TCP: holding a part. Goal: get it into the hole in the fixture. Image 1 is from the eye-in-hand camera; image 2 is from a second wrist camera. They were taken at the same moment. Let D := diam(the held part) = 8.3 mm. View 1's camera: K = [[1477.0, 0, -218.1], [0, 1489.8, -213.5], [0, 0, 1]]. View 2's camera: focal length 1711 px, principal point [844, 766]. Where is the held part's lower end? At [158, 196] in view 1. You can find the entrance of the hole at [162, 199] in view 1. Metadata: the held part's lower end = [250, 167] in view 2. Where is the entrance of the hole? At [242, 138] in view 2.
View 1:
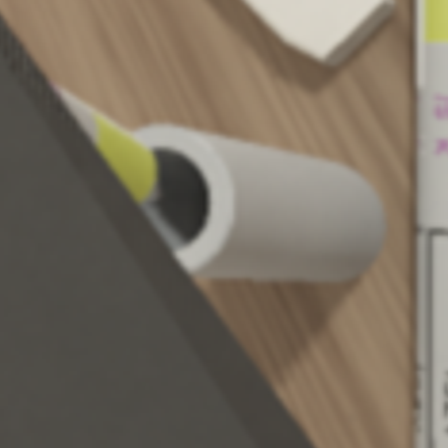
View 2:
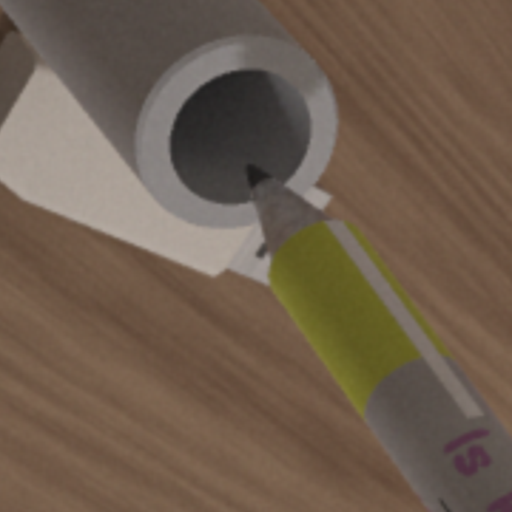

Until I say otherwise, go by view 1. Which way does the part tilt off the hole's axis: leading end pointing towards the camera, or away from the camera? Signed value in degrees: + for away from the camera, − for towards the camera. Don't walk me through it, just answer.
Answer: -1

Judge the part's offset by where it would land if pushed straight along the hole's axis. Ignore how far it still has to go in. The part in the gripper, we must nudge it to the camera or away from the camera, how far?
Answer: Away from the camera, 1.0 mm.

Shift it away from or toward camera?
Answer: Away

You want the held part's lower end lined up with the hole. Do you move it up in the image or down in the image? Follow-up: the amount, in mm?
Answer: 0.3 mm down

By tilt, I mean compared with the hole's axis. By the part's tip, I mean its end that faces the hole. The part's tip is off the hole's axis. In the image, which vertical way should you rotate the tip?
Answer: Up

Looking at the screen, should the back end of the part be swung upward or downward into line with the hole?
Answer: downward
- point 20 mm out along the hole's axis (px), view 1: [86, 189]
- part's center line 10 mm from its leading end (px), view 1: [122, 174]
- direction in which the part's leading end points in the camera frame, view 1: [0.58, 0.43, 0.69]
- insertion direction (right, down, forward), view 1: [0.60, 0.26, 0.76]
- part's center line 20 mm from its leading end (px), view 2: [379, 347]
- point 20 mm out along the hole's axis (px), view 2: [363, 280]
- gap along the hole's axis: 3.3 mm
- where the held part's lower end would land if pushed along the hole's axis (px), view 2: [231, 145]
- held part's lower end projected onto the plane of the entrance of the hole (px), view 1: [170, 197]

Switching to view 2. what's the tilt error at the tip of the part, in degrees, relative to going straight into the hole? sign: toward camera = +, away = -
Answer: +10°
